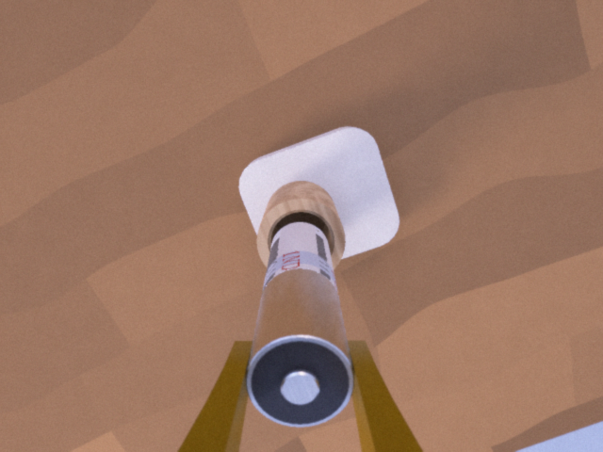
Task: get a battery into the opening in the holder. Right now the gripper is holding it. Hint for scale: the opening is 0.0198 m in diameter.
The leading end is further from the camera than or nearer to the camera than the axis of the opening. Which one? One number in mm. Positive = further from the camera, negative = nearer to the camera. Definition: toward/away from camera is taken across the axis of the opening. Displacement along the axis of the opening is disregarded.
1.3
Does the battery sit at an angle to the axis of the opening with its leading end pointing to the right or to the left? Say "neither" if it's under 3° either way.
neither
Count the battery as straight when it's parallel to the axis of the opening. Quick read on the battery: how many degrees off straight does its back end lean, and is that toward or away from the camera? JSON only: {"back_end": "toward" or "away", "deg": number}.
{"back_end": "away", "deg": 2}
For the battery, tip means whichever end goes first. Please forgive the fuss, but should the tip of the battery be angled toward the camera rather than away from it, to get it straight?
No
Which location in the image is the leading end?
x=300, y=249
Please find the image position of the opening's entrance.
x=301, y=242
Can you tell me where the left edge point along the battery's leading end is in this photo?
x=271, y=249
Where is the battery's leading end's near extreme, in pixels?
x=299, y=221
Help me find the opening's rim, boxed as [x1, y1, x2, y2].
[270, 212, 331, 270]
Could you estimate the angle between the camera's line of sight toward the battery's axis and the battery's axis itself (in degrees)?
20
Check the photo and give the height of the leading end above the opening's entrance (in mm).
3.3
